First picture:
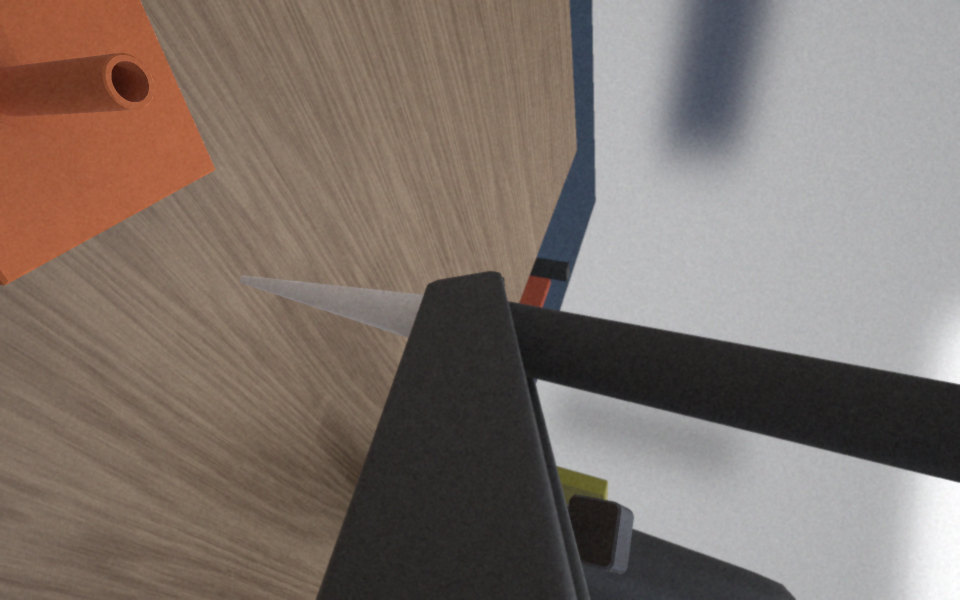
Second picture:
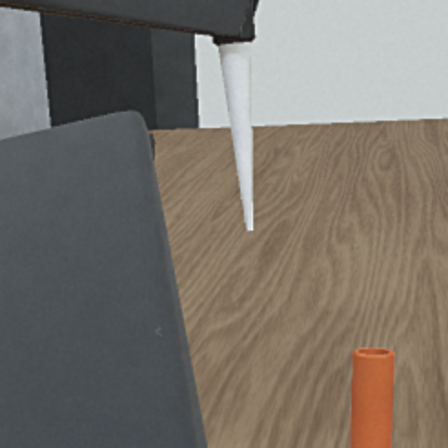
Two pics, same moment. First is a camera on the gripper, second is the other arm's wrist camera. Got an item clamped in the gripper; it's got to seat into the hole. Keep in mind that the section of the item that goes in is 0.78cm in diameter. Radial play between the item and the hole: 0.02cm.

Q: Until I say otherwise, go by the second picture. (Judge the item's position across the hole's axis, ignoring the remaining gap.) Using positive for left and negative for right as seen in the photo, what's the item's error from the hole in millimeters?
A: +32 mm
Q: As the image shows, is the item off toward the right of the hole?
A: No
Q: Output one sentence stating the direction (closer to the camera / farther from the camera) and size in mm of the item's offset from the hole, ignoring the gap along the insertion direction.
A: The item is 22 mm closer to the camera.
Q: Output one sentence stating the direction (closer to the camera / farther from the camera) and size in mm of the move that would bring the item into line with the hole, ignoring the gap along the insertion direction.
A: Move it 22 mm farther from the camera.
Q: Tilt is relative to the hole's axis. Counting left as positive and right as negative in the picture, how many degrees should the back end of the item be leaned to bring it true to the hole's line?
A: -5°
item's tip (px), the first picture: [243, 279]
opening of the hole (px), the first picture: [130, 81]
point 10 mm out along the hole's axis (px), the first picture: [163, 78]
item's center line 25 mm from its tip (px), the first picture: [344, 301]
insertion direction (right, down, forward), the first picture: [-0.91, -0.10, 0.40]
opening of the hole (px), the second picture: [373, 351]
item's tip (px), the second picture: [249, 230]
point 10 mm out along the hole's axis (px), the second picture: [374, 314]
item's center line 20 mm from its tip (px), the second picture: [242, 146]
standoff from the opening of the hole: 34 mm
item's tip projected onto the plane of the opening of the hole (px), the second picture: [249, 368]
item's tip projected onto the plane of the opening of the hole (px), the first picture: [125, 266]
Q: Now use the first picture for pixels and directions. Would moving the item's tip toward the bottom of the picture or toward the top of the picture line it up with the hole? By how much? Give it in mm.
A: 39 mm up
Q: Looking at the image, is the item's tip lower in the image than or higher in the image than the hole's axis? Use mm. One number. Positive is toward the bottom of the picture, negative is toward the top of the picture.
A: +39
